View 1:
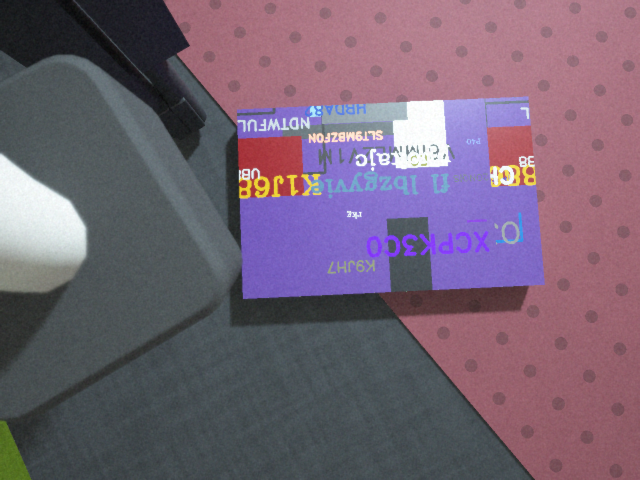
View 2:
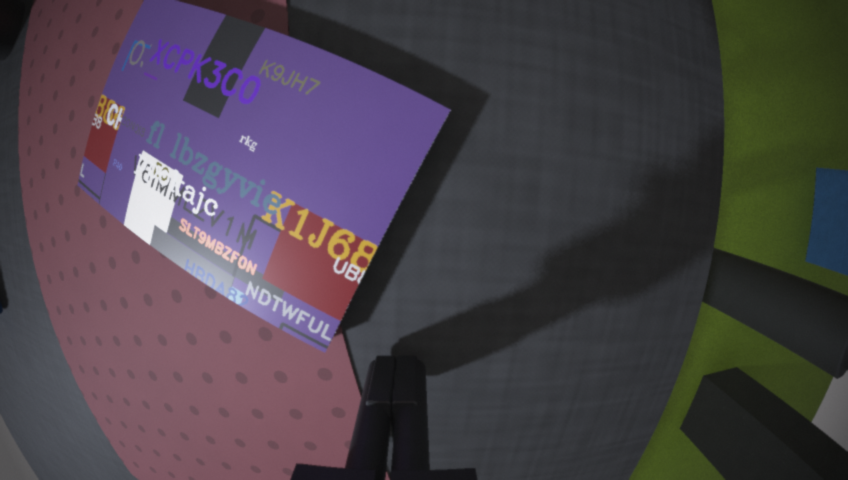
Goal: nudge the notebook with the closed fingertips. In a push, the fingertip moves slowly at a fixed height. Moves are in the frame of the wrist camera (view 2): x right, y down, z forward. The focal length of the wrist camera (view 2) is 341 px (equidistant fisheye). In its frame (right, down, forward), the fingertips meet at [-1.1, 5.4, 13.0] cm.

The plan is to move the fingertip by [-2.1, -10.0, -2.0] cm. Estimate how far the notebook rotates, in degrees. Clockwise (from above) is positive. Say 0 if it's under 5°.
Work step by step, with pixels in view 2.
The push goes from [397, 374] to [333, 110].
In view 2, it goes mostly up.
The center of mass is at [212, 147].
The push's line passes right of the center of mass.
Pushing up, right of the center of mass, turns it counterclockwise.
Answer: -24
